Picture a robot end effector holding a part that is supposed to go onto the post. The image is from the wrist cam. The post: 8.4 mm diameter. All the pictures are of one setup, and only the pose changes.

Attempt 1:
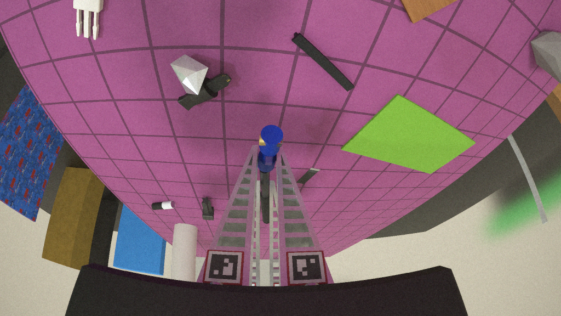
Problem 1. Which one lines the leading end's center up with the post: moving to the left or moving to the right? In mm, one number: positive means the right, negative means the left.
-1.2
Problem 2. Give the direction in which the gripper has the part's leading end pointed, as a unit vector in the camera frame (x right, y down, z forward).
[-0.13, 0.42, 0.90]

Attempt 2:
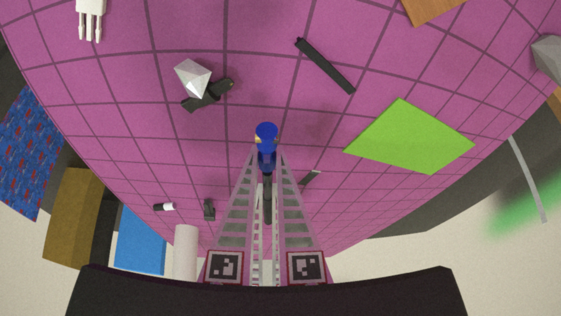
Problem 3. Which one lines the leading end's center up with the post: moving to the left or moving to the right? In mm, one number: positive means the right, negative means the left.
0.0
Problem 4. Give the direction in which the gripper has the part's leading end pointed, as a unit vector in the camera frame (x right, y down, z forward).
[-0.04, 0.49, 0.87]

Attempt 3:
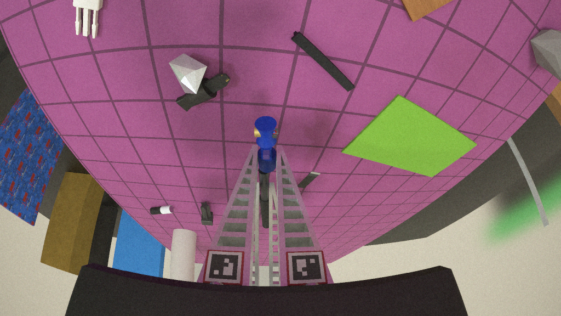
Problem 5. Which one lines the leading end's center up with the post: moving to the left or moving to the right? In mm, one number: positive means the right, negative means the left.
-2.8
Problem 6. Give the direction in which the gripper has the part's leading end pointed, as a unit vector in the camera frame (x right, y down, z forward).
[-0.02, 0.60, 0.80]

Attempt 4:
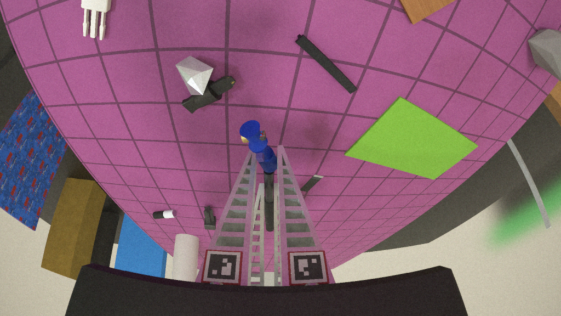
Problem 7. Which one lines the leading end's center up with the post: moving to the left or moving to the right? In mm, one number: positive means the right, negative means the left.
-1.4
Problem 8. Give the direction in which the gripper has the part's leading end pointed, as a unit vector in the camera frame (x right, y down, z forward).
[0.26, 0.52, 0.81]

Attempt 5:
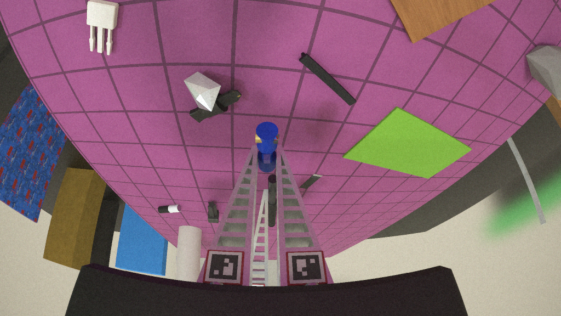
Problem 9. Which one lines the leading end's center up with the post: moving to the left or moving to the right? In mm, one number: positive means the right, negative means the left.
4.6
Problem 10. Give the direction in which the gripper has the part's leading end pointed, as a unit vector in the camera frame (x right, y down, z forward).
[-0.05, 0.49, 0.87]

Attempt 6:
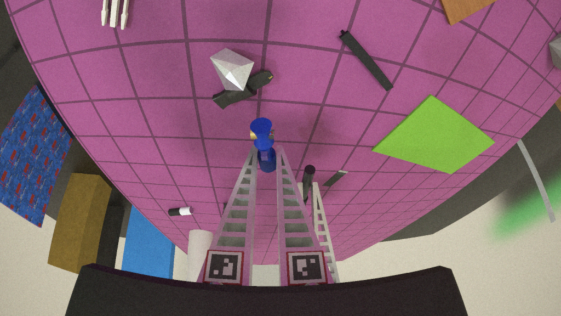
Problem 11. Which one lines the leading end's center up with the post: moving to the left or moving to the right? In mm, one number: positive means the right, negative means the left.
30.7
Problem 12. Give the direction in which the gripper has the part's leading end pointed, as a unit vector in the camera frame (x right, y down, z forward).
[0.06, 0.57, 0.82]

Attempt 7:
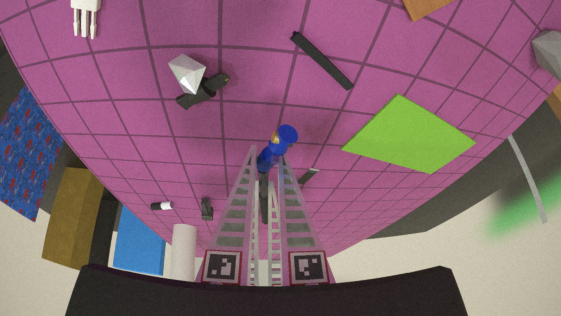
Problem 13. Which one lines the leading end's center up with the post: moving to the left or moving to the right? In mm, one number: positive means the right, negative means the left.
-0.1
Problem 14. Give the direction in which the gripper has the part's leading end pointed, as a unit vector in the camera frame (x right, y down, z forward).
[-0.41, 0.44, 0.80]

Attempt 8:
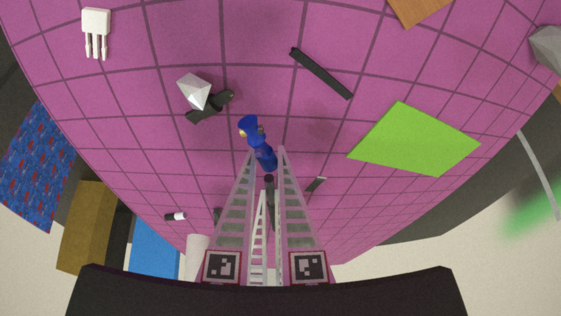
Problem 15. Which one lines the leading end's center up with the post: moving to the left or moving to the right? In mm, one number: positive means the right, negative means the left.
-2.8
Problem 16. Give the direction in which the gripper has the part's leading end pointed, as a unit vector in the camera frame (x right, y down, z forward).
[0.31, 0.64, 0.70]
